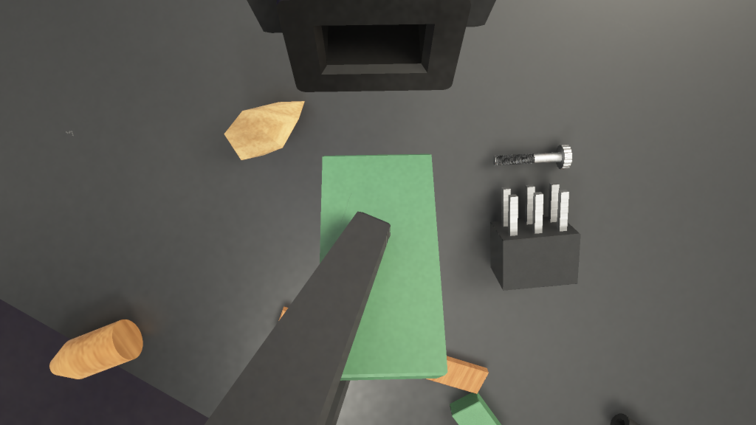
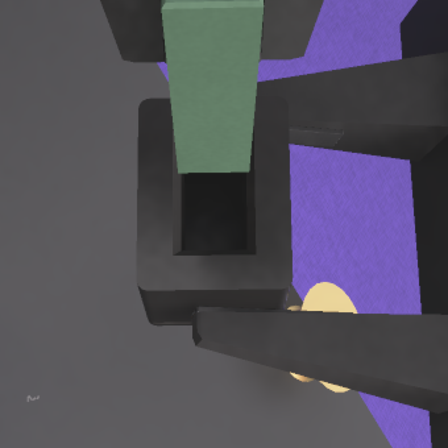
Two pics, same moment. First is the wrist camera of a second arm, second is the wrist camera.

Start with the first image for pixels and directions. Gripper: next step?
It's lined up and straight, so push it straight in.
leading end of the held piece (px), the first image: (376, 166)
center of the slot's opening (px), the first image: (374, 51)
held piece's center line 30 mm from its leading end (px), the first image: (380, 333)
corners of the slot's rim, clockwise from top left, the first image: (321, 31), (426, 29), (421, 68), (327, 70)
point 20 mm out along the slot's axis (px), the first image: (376, 134)
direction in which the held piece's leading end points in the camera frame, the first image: [-0.02, -0.93, 0.38]
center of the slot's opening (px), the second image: (213, 191)
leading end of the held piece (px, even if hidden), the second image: (213, 111)
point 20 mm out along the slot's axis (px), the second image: (213, 135)
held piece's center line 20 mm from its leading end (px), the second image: (212, 24)
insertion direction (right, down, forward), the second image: [0.03, 0.20, 0.98]
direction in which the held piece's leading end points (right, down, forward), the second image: [0.03, 0.20, 0.98]
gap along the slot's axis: 27 mm
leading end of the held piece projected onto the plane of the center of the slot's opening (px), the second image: (213, 191)
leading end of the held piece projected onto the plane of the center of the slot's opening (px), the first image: (374, 51)
